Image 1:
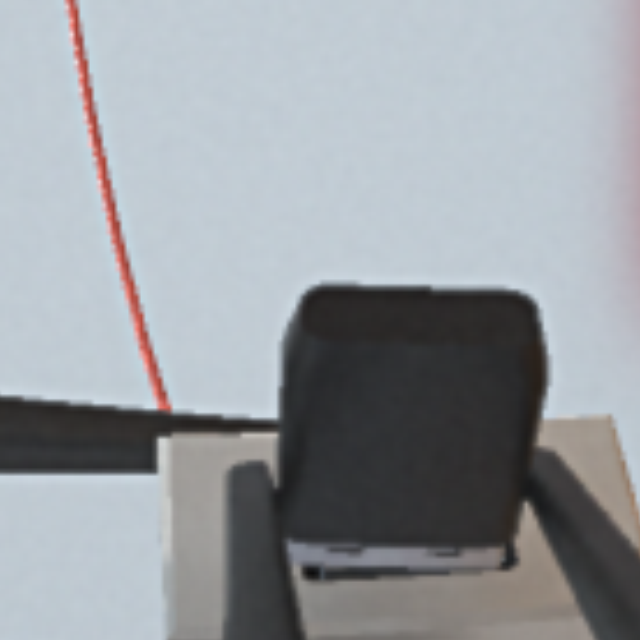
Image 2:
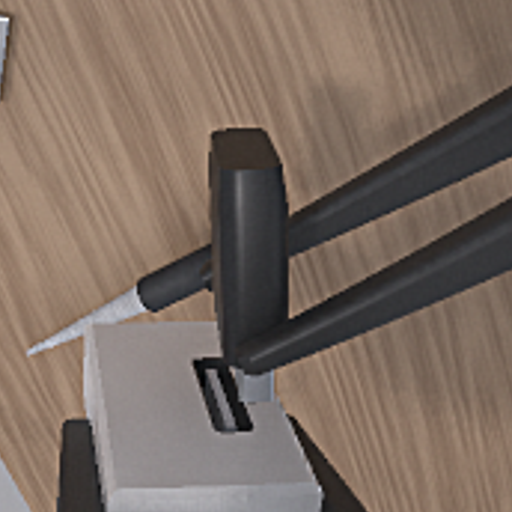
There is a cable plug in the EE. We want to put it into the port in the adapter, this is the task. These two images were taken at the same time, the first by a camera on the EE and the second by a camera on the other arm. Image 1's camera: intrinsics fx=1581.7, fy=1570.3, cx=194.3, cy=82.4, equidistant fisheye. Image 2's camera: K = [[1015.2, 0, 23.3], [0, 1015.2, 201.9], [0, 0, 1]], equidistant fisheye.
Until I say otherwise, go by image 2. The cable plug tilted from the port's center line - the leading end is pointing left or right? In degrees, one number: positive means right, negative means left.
6
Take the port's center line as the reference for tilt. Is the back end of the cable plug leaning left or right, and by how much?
Left, 6°
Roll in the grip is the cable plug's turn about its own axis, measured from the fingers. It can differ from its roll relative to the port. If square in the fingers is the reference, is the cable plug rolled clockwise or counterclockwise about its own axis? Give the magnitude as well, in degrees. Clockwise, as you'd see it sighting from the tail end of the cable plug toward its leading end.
clockwise, 6 degrees
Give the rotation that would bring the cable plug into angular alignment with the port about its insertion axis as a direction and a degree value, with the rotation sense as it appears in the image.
anticlockwise 6 deg
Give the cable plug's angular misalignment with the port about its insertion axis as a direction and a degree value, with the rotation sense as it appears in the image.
clockwise 6 deg
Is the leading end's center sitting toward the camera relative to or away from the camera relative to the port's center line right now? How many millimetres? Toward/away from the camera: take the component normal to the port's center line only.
toward, 2 mm
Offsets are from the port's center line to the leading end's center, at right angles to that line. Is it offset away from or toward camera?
Toward
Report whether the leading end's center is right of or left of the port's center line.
right
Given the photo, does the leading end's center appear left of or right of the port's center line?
right
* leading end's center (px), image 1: (391, 550)
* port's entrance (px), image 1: (409, 554)
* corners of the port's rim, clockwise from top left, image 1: (300, 540), (509, 528), (517, 567), (304, 580)
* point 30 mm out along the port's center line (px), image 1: (435, 406)
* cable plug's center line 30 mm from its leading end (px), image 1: (413, 374)
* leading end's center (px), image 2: (250, 365)
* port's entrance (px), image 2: (220, 392)
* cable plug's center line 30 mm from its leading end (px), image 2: (246, 199)
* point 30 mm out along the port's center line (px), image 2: (233, 233)
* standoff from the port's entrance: 7 mm
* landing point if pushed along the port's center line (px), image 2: (246, 401)
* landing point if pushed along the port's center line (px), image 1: (386, 582)
